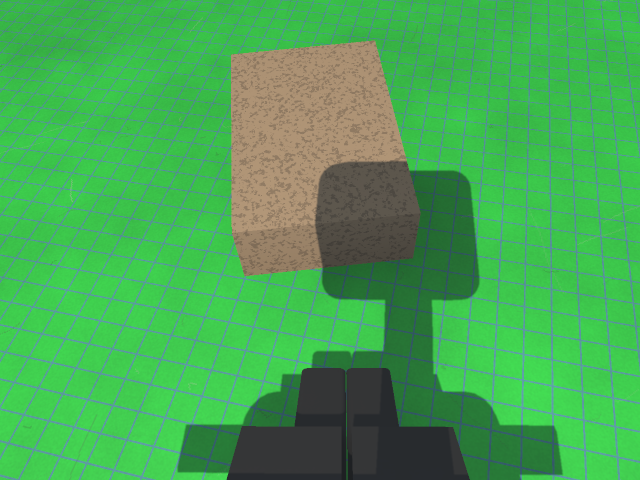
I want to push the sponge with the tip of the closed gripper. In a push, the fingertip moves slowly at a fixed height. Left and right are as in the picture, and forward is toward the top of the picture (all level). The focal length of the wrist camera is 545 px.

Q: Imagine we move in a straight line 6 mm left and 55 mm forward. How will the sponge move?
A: It slides along with almost no turn.

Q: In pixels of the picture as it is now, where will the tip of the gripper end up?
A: (324, 224)

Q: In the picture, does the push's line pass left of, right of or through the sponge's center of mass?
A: Through it

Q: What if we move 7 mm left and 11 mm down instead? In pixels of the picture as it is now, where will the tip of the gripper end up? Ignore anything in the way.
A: (321, 395)

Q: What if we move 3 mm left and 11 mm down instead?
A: (334, 394)

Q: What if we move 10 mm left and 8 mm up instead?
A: (309, 370)

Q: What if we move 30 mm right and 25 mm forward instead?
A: (442, 299)

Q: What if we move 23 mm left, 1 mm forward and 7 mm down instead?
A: (264, 388)

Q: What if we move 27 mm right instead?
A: (442, 379)
